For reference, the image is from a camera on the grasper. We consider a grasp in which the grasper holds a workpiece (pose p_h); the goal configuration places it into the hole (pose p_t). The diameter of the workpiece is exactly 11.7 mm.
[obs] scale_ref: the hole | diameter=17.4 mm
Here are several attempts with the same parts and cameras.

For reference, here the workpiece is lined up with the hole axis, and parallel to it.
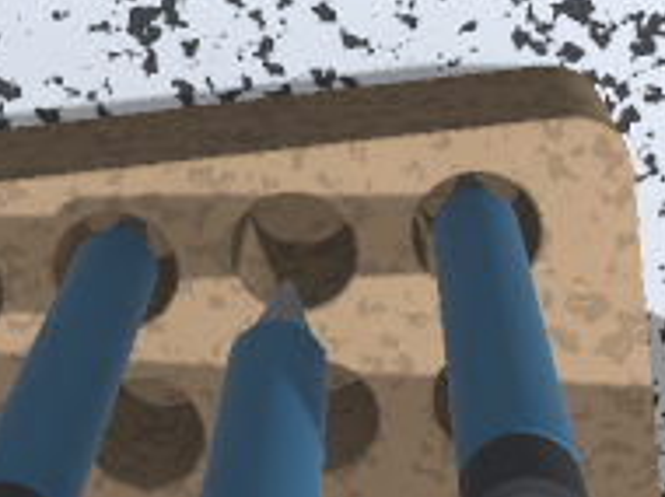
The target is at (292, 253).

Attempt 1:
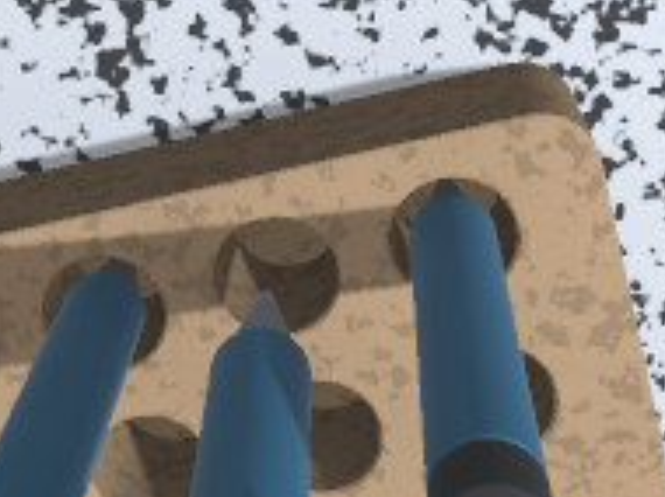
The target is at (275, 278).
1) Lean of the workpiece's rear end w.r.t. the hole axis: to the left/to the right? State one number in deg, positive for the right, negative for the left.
1.6
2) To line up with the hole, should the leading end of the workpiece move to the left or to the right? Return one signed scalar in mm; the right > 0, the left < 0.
1
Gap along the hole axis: 12 mm

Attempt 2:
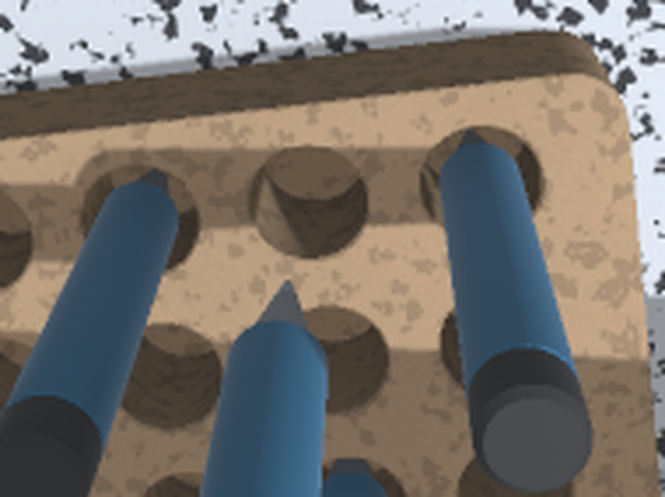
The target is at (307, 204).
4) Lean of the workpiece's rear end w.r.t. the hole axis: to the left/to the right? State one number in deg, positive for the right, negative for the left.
0.1
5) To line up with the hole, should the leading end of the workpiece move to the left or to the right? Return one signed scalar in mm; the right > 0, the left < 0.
1
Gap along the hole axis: 25 mm

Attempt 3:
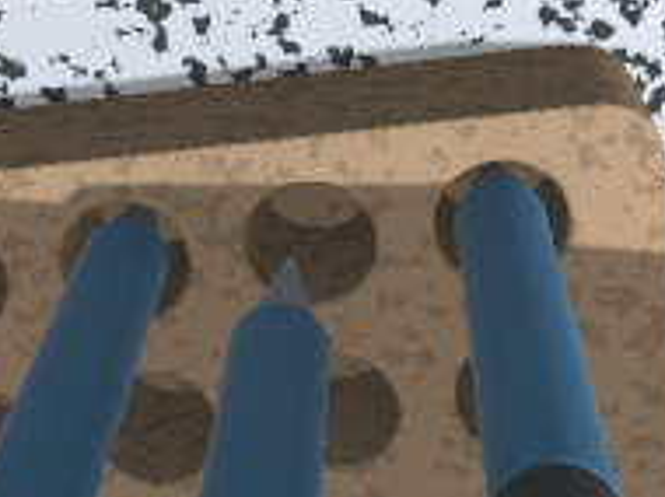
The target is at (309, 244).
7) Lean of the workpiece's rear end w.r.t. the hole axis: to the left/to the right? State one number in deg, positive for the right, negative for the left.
0.1
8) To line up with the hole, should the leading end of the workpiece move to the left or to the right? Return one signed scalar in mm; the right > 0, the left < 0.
2
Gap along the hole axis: 3 mm

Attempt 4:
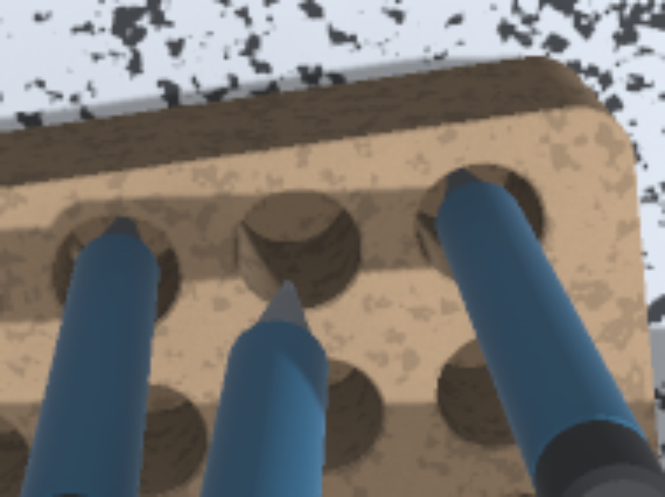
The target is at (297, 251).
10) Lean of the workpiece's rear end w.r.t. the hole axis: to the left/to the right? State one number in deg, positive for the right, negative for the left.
-5.4
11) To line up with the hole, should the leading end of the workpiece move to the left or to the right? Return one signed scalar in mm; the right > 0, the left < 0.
2
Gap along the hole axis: 9 mm

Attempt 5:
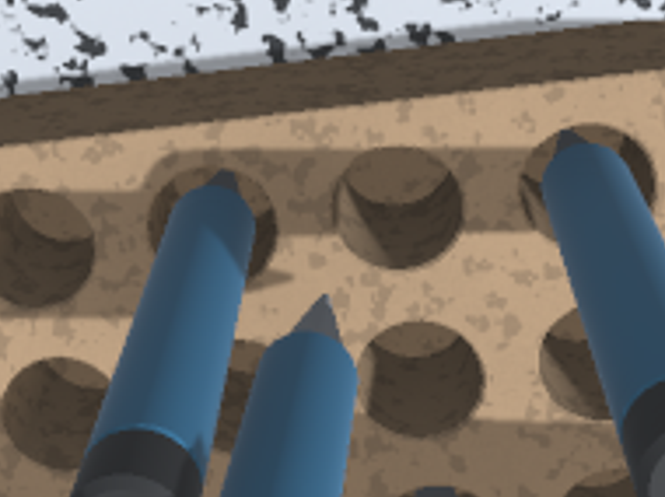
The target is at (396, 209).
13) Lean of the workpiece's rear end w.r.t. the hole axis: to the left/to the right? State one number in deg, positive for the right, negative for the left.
-3.1
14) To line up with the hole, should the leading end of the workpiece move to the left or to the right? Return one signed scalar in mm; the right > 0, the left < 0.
9
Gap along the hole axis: 7 mm

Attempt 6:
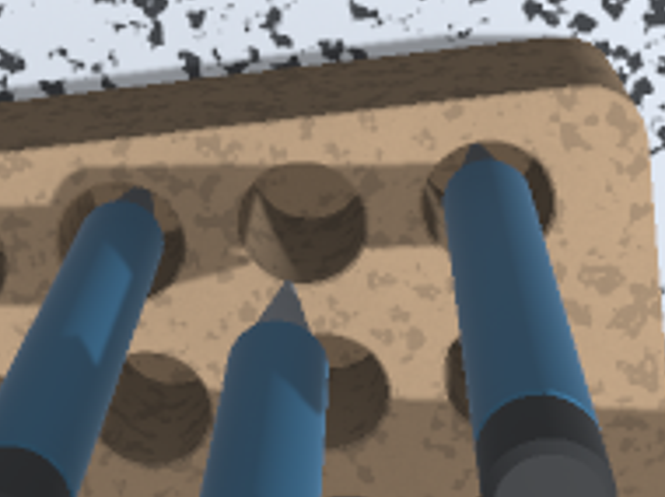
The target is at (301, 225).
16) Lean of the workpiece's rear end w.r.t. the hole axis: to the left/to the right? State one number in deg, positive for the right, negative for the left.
0.0
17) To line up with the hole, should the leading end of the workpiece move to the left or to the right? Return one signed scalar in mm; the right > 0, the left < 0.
1
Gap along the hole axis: 9 mm

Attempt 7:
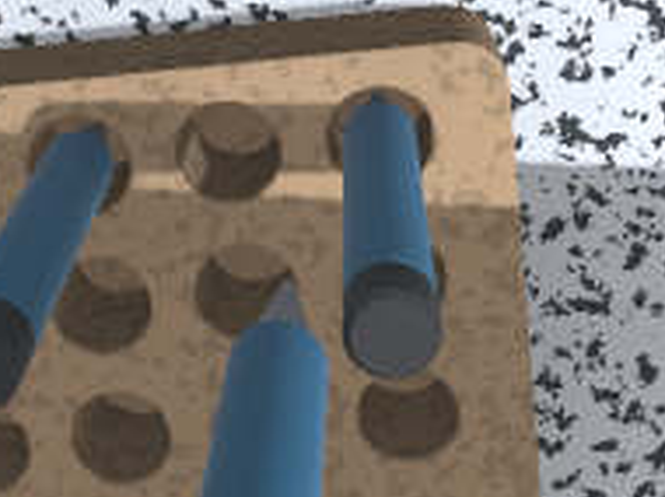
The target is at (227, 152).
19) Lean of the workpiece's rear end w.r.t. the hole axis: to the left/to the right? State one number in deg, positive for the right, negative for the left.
-0.9
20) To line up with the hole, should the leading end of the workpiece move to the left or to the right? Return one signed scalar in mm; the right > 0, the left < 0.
-12
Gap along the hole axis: 55 mm
